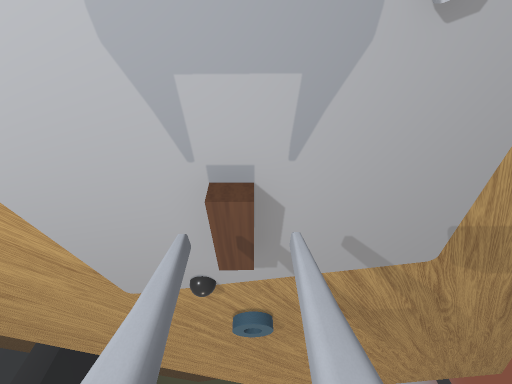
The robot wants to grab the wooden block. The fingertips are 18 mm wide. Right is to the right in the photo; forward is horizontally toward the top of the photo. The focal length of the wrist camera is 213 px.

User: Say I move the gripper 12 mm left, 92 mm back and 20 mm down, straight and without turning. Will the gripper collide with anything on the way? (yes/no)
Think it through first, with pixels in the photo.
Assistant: Path of the gripper's tip: (239, 239) to (233, 277)
Height above the table: 50 mm to 30 mm
Nothing is in the way.
Answer: no
